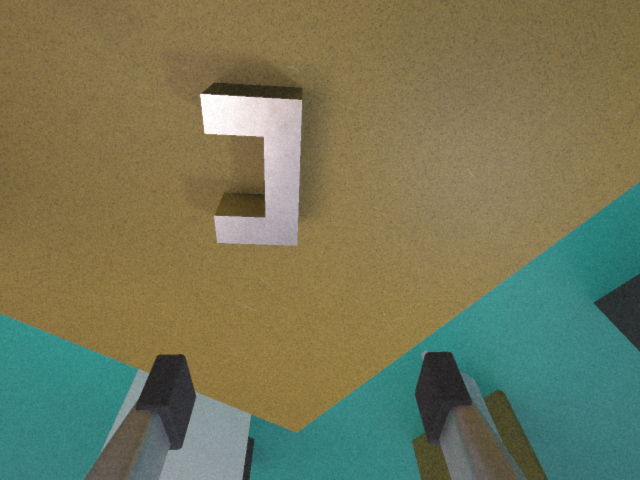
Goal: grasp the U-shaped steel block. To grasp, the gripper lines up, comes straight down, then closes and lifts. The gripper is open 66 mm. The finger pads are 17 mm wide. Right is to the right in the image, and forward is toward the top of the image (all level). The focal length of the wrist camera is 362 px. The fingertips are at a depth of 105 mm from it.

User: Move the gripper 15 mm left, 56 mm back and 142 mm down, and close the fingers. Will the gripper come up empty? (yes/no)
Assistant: yes
